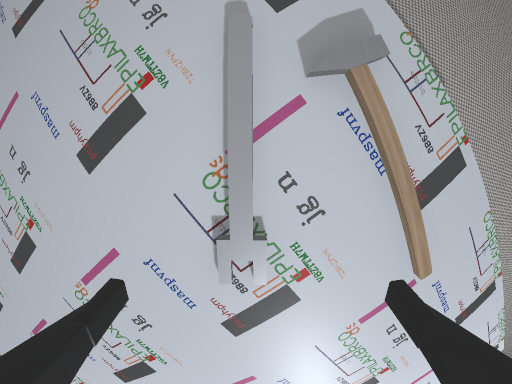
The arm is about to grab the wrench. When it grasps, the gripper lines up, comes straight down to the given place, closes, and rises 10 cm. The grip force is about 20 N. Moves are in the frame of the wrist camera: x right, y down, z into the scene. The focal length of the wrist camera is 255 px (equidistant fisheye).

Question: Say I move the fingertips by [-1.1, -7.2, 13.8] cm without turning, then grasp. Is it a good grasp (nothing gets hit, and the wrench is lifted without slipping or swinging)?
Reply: Yes

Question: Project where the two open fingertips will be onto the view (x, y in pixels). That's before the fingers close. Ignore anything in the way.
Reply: [186, 157] and [302, 157]

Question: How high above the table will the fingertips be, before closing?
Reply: 0.3 cm
